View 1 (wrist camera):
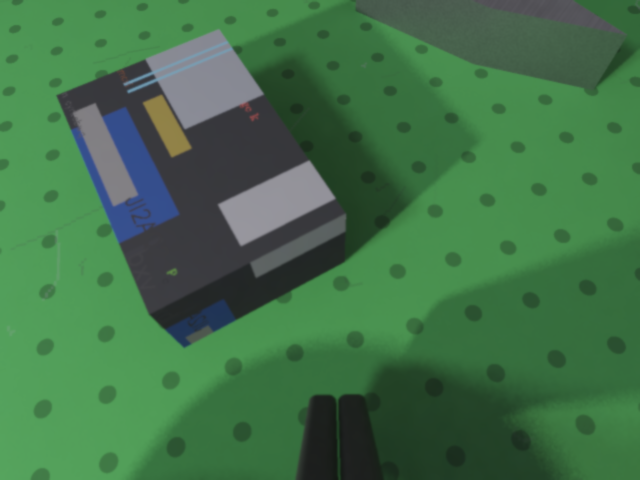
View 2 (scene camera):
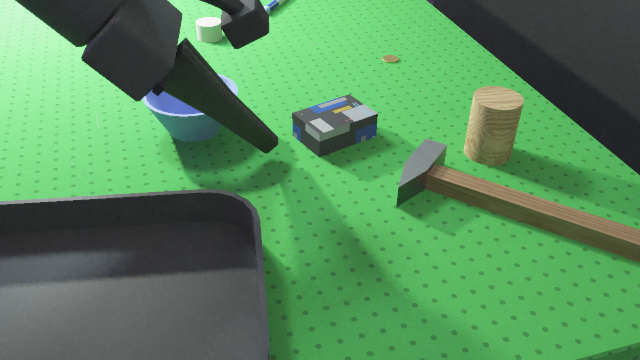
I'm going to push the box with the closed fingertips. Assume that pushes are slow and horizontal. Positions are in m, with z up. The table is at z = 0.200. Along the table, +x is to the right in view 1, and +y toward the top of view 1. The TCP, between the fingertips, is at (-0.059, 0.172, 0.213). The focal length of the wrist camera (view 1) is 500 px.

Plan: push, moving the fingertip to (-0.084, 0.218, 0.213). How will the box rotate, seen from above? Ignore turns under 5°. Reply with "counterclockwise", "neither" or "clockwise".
neither

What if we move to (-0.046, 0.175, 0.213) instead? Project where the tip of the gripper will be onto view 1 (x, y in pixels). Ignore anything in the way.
(398, 409)
